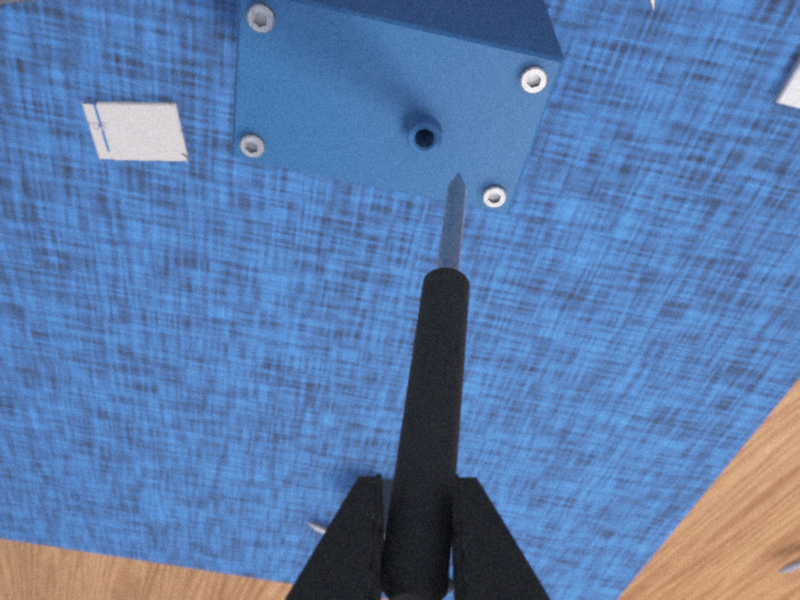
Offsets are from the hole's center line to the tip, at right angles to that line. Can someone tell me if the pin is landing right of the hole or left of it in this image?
It's landing right of it.

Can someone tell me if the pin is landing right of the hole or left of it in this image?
It's landing right of it.

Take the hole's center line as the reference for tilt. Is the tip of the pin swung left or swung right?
It's swung right.

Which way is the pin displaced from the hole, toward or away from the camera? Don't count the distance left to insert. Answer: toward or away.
away

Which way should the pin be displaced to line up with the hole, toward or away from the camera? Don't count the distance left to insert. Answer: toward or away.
toward

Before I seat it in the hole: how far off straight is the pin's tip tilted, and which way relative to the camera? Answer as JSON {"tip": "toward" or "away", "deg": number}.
{"tip": "toward", "deg": 3}

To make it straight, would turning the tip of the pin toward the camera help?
No
